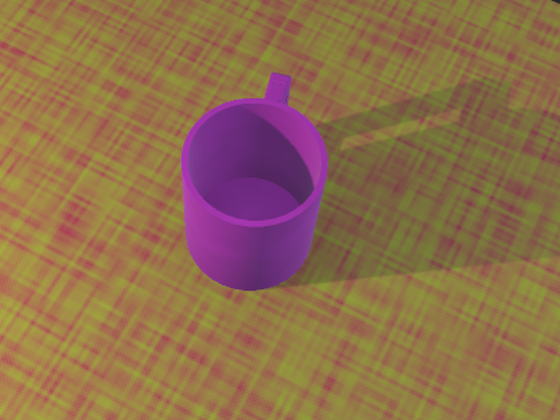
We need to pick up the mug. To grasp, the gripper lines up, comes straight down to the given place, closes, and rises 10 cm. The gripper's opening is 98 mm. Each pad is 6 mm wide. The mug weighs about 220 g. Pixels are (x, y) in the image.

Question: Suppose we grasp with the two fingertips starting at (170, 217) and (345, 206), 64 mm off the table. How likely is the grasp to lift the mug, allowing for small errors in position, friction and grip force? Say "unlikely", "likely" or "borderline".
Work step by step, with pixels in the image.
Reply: Way in: clear.
The fingers overlap it by 29 mm from their tips.
Width at the pads: 71 mm
Once gripped, the pads press on it about 20° from head-on.
Weight: about 220 g
Center of mass: (253, 194), 23 mm horizontally from the middle of where it's gripped
The pads can hold that.
Answer: likely
